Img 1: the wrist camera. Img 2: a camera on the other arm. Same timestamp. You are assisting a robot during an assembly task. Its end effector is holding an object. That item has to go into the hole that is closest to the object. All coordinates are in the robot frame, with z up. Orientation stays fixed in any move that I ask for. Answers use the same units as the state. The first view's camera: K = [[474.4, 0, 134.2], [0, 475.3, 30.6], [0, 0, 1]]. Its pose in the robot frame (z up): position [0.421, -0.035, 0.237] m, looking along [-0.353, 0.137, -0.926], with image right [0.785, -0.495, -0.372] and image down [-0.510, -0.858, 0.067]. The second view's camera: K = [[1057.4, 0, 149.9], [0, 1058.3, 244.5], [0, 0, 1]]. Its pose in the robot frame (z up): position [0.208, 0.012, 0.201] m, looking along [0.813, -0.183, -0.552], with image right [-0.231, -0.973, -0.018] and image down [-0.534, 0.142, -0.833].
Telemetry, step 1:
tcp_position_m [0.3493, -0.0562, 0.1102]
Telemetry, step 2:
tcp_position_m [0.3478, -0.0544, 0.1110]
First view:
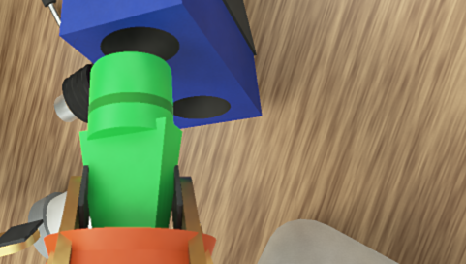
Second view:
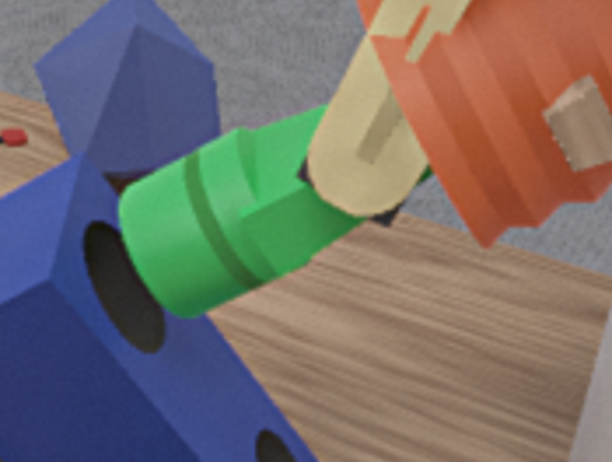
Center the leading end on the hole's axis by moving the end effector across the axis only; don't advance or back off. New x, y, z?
[0.3486, -0.0567, 0.1079]

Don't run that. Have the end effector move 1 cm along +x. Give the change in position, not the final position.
[0.0100, 0.0000, 0.0000]

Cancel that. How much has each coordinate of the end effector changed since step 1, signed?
[-0.0015, 0.0018, 0.0008]
